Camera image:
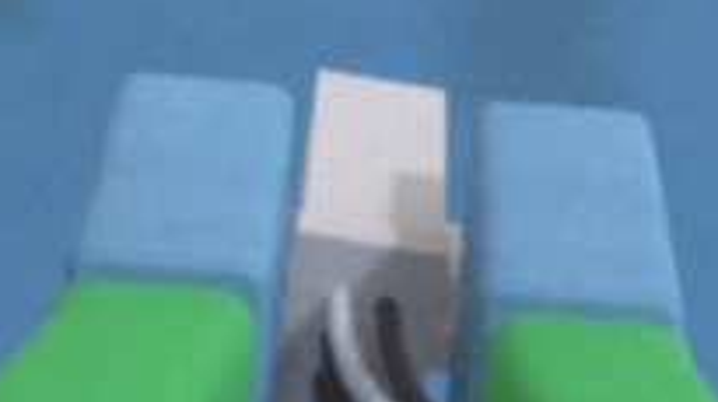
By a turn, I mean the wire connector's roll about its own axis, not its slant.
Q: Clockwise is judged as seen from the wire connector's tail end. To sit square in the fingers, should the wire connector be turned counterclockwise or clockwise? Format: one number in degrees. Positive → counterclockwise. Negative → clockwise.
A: 6
